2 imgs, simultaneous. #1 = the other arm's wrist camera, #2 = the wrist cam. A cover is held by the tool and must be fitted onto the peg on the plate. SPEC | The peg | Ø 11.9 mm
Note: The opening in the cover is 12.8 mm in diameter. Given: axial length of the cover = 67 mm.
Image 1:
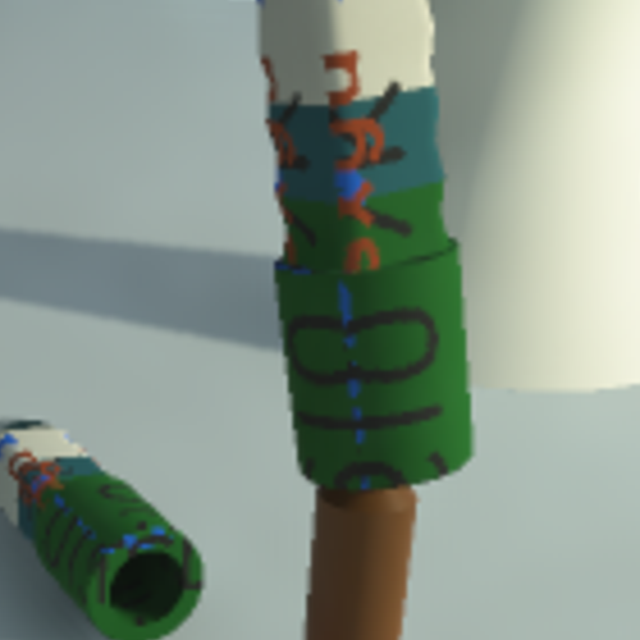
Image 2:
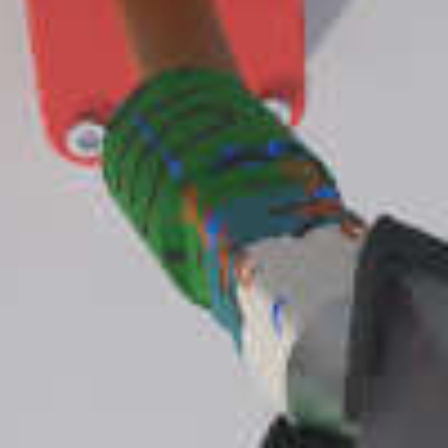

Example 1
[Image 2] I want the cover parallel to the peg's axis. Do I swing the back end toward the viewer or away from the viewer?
away
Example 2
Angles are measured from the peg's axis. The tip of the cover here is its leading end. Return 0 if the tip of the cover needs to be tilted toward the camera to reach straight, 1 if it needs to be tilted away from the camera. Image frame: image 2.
0
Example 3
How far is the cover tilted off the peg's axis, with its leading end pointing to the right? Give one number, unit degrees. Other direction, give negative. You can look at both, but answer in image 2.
-10
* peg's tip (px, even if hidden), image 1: [368, 477]
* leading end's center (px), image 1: [386, 461]
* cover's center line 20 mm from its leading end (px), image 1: [368, 282]
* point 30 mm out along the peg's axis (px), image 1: [395, 212]
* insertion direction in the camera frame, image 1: [-0.07, 0.87, 0.50]
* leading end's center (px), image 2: [186, 149]
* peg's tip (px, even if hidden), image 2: [209, 132]
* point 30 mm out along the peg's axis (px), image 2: [261, 278]
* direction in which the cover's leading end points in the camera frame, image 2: [-0.41, -0.46, 0.79]
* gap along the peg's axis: 3.2 mm
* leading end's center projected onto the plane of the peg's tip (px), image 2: [181, 135]
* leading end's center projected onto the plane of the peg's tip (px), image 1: [383, 487]
